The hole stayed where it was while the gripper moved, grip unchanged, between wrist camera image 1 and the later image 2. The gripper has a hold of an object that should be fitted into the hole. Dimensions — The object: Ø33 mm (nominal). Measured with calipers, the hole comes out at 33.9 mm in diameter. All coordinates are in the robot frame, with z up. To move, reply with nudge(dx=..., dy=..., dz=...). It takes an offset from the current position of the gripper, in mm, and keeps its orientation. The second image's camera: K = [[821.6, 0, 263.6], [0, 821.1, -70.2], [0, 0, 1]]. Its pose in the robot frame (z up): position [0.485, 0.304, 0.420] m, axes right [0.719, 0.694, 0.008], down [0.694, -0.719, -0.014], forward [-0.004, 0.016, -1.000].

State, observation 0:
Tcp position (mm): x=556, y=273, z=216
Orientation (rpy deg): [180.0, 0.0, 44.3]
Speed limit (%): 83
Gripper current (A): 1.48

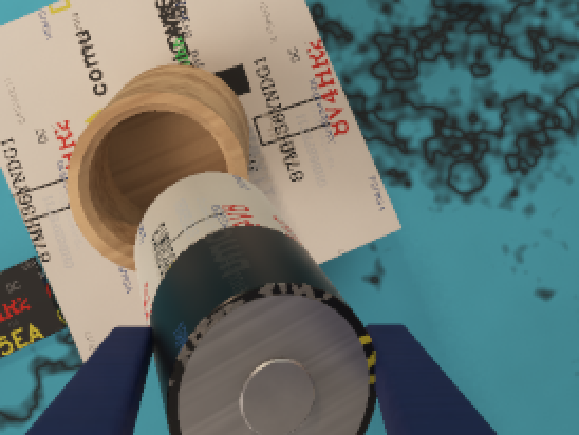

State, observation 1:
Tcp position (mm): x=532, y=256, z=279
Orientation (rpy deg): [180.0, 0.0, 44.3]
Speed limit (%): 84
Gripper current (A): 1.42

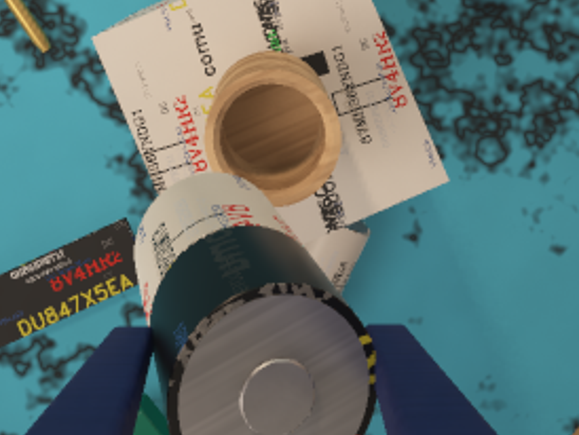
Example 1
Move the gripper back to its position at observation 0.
nudge(dx=24, dy=17, dz=-63)

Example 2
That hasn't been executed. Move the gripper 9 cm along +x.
nudge(dx=90, dy=0, dz=0)
